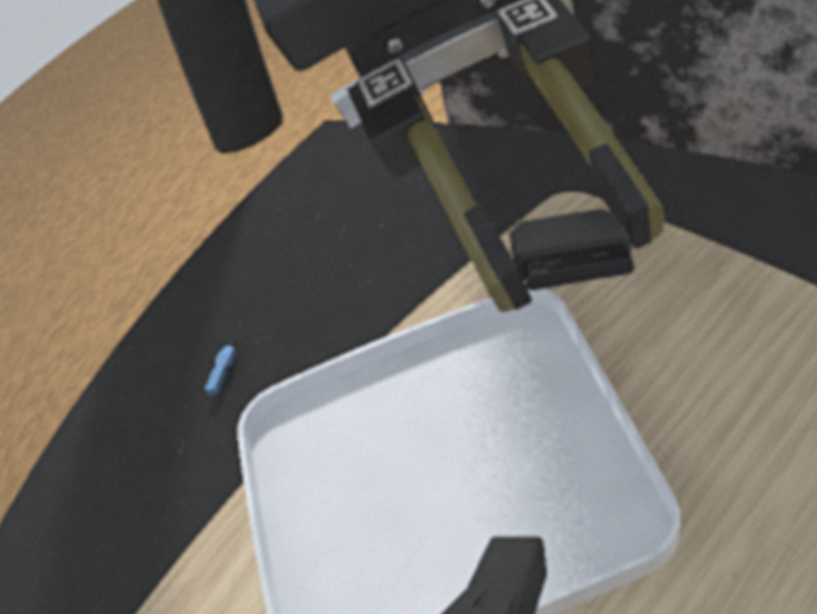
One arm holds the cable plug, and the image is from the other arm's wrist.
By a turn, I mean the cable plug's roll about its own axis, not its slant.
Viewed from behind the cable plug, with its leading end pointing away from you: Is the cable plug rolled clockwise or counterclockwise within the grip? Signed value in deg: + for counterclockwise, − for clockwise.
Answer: 15.7
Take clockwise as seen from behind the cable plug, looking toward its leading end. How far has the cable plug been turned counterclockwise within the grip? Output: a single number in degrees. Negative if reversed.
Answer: 15.7
